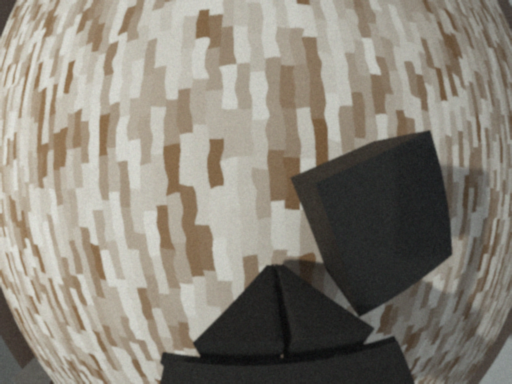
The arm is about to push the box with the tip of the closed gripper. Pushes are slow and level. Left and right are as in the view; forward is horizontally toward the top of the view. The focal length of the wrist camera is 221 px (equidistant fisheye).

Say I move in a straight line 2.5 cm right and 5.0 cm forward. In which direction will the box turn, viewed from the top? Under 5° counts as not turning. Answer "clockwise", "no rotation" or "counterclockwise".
clockwise

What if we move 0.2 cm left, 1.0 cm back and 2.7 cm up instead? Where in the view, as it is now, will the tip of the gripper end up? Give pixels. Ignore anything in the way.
(275, 316)
